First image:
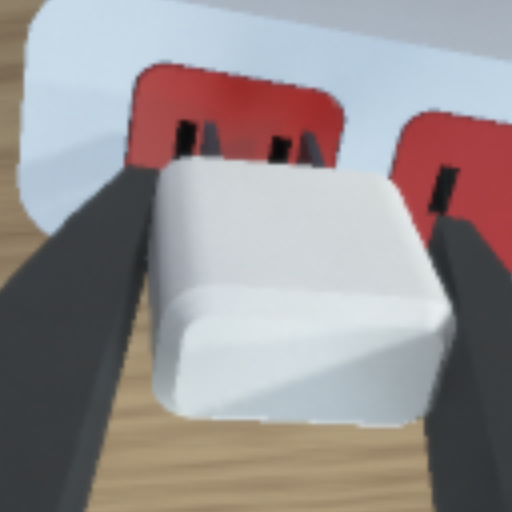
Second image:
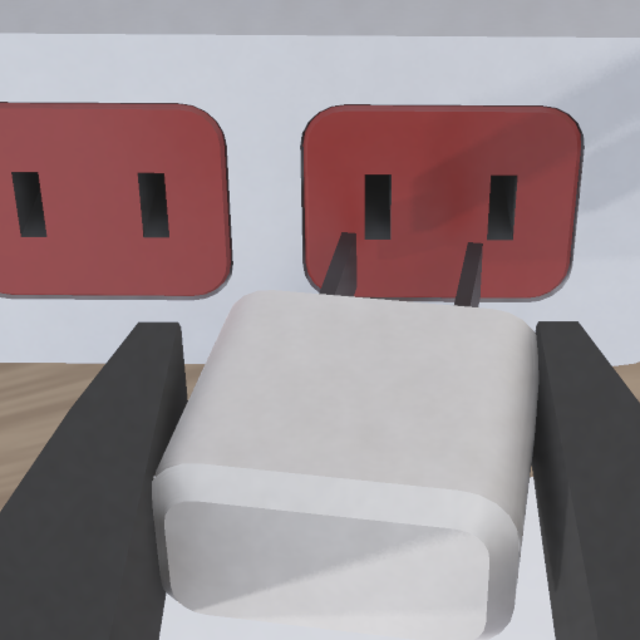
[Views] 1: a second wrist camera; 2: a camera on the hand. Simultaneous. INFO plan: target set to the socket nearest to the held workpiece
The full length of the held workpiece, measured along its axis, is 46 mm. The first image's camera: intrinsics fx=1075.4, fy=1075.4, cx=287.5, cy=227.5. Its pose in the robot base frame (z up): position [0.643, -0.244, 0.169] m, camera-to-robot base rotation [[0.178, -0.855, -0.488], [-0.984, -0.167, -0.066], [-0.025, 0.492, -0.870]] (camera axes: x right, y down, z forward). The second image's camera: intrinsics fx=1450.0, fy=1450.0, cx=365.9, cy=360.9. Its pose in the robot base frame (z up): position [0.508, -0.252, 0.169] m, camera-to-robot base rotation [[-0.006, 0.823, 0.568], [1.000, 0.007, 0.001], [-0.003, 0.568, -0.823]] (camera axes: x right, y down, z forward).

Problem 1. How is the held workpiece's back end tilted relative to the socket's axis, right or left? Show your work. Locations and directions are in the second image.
Tip at (411,263)
30 mm back along its center line: (362,441)
If it were straight, that would be at (420,445)
The difference has a component of 57.7 px left
At about 11.88 px/mm, that's 57.7 / 11.88 = 4.9 mm
Its back end leans asin(4.9 / 30) = 9° that way, so its tip points right
Answer: Left

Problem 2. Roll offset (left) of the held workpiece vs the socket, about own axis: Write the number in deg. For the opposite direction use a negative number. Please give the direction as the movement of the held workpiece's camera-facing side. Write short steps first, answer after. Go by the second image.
Across its tip, its midline runs from (342,257) to (482,268)
Matched to the socket, that would run from (342,256) to (481,269)
So it's rolled about 1° left
Answer: 1

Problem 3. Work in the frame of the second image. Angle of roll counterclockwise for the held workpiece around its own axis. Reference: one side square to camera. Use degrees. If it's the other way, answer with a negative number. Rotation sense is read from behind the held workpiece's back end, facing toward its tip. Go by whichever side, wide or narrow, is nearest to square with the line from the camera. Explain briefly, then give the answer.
Across its tip, its midline runs from (342,257) to (482,268)
Square to the camera, that would run from (344,244) to (479,281)
So it's rolled about 13° counterclockwise
Answer: 13

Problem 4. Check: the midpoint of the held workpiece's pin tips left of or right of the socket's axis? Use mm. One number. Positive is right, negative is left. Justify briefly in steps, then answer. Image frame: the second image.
Tip at (411,263), socket at (439,207)
Gap along the axis ≈ 4.6 mm
Pushed straight in, it lands at (410,240)
Its miss has a component of 31.0 px left
Scale that way ≈ 9.73 px/mm
Offset = 31.0 / 9.73 = 3.2 mm
Answer: -3.2

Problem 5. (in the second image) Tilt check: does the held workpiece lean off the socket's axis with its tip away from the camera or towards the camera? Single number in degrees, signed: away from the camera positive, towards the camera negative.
1

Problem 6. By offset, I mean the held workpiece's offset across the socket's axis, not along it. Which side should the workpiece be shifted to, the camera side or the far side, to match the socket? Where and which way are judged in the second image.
The camera side, 3.6 mm.
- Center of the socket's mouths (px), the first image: (231,154)
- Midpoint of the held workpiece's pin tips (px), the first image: (255,146)
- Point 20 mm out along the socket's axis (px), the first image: (219,227)
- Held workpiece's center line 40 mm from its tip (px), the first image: (299,331)
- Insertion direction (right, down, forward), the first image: [0.03, -0.49, 0.87]
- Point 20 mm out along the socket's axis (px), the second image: (448,313)
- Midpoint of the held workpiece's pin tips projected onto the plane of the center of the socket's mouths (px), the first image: (257,132)

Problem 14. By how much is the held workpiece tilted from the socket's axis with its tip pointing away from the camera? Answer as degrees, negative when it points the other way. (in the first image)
0

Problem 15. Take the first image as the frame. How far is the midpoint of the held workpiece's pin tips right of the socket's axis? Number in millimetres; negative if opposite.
3.0

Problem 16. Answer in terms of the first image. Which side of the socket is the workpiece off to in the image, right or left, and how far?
Right, 3.0 mm
